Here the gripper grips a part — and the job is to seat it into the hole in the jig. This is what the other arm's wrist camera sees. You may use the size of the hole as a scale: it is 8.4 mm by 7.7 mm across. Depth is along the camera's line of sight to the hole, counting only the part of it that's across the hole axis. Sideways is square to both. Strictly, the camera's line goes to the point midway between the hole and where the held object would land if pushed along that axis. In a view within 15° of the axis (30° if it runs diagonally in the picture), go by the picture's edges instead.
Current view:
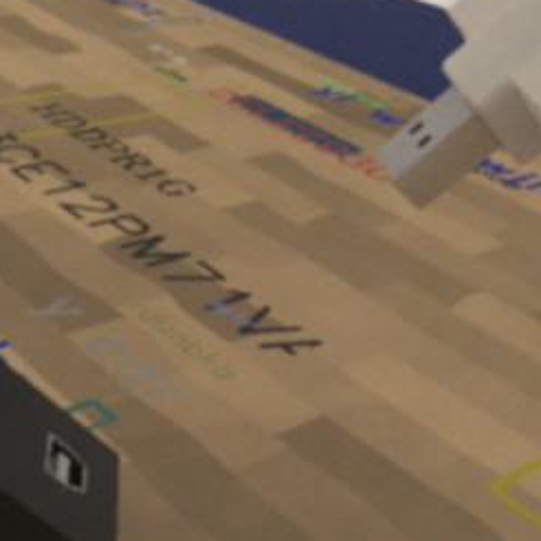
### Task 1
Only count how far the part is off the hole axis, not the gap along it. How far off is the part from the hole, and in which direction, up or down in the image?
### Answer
2.9 mm up

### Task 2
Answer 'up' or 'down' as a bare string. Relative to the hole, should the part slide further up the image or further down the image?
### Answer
down

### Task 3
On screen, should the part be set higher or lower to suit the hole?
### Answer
lower

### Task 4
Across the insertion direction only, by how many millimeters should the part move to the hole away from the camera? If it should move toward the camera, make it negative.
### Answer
-1.3 mm
